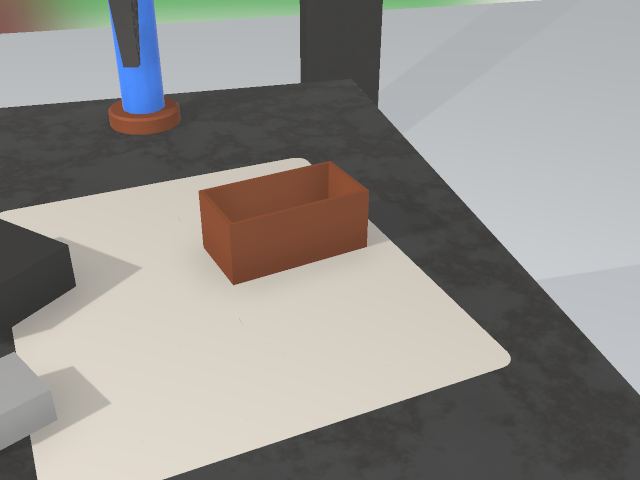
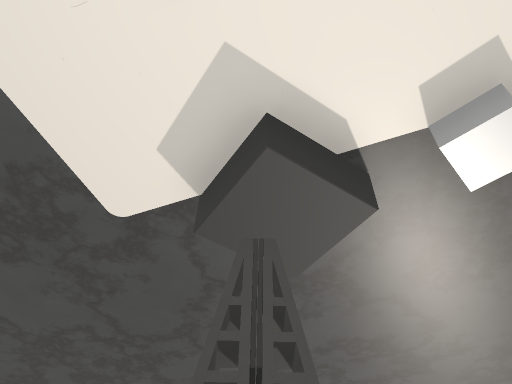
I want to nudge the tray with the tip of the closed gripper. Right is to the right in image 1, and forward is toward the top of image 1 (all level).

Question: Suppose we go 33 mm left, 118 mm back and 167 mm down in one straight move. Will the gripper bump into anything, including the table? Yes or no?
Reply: No
